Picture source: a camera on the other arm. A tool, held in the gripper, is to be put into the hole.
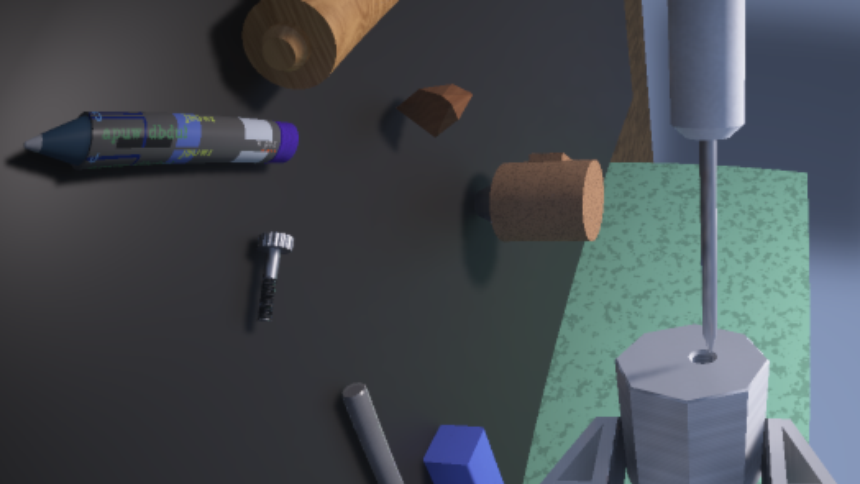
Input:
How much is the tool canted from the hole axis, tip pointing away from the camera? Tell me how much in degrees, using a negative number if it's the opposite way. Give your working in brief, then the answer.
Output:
If it were straight, the tool would be seen about 60° from end-on
It's seen about 60° from end-on
Its tail end leans 60 - 60 = 0°
=> 0

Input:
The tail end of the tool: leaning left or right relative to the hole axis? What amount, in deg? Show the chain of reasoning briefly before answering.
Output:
Tip at [710, 352]
50 mm back along its center line: [706, 43]
If it were straight, that would be at [712, 43]
The difference has a component of 5.6 px left
At about 7.45 px/mm, that's 5.6 / 7.45 = 0.8 mm
Its tail end leans asin(0.8 / 50) = 1° that way, so its tip points right
=> Left, 1°

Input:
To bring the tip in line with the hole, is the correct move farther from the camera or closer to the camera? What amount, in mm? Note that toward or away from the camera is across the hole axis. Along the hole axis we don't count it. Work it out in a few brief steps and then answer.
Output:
Tip at [710, 352], hole at [703, 356]
Gap along the axis ≈ 1.3 mm
Pushed straight in, it lands at [710, 358]
Its miss has a component of 2.4 px closer to the camera
Scale that way ≈ 2.94 px/mm
Offset = 2.4 / 2.94 = 0.8 mm
=> Farther, 0.8 mm

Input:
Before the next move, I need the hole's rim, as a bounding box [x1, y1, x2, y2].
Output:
[692, 351, 713, 362]

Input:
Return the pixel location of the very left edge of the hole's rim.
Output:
[692, 356]

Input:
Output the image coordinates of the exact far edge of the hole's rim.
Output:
[703, 351]

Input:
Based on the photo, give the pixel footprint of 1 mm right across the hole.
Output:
5.9

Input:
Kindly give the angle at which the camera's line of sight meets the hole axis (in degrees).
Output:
60°

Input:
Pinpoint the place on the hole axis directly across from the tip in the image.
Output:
[703, 350]
